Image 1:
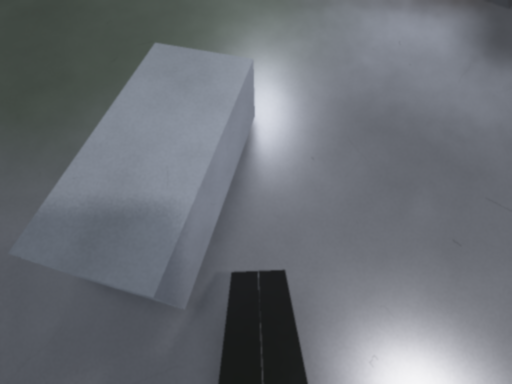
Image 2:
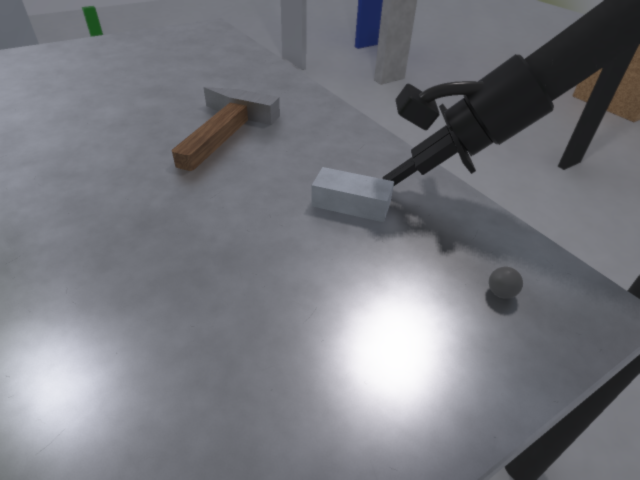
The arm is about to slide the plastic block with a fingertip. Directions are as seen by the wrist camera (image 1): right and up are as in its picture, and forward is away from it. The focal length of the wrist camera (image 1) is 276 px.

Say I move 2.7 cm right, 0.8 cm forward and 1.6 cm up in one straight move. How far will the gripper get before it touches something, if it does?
All the way

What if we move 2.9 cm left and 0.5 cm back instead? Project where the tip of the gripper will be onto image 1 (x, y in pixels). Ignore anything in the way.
[160, 287]

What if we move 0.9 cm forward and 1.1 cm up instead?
[258, 242]
